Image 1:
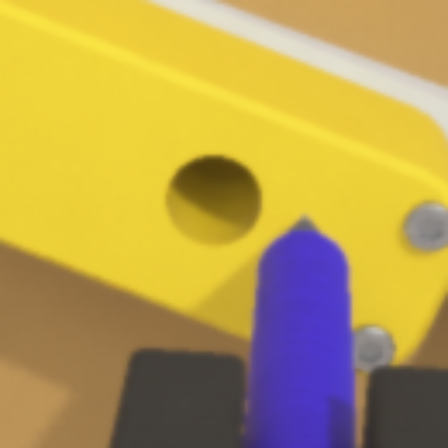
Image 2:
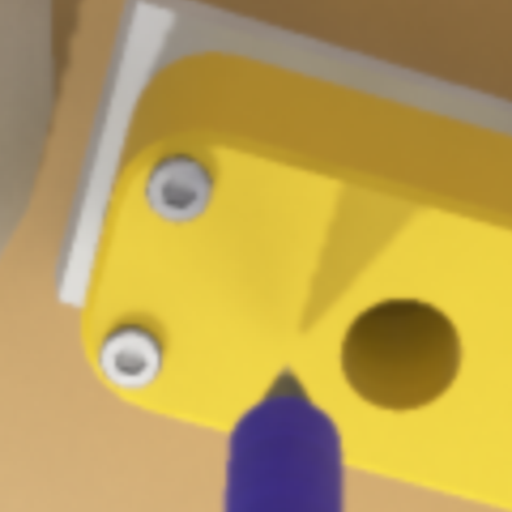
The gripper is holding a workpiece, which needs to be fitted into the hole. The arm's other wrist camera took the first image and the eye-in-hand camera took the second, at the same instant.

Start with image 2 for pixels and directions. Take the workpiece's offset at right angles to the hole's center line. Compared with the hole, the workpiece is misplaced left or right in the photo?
Left
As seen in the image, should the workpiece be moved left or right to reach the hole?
Right
